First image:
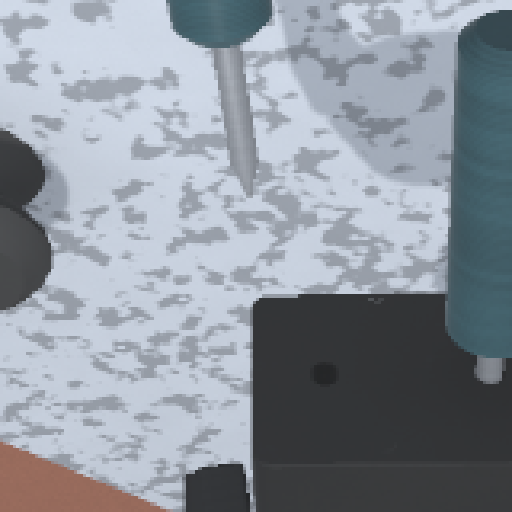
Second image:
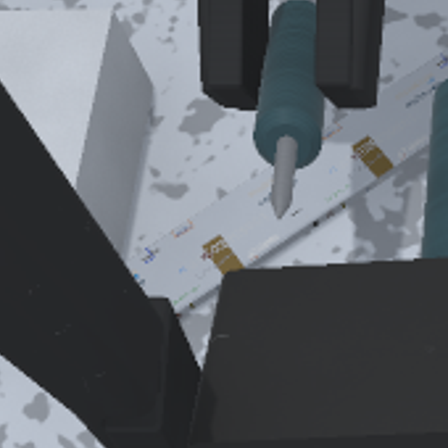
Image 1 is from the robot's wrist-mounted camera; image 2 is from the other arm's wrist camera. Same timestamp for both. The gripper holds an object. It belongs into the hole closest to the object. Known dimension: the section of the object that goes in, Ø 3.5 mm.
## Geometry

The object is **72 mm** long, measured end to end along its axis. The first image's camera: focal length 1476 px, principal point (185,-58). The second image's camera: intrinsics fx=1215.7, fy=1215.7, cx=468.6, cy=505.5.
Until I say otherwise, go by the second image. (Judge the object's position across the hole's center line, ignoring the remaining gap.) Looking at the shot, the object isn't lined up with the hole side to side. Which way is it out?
Left

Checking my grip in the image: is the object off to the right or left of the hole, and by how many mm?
Left, 7.7 mm

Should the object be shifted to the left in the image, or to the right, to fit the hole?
It should be shifted to the right.

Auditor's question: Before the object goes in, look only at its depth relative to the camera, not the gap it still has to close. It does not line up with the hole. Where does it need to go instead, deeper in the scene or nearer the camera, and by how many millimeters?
Nearer the camera, 4.9 mm

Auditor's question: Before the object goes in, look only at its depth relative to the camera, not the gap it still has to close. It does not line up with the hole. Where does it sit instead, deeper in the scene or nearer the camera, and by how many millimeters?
Deeper in the scene, 4.9 mm

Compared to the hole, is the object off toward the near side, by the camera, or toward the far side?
Toward the far side, 4.9 mm.

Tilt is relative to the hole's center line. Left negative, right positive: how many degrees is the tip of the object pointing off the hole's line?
2°

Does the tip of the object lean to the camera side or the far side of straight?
It leans to the camera side, by 9°.

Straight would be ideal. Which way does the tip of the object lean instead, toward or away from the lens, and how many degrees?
Toward the lens, 9°

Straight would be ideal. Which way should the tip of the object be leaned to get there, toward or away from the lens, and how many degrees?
Away from the lens, 9°
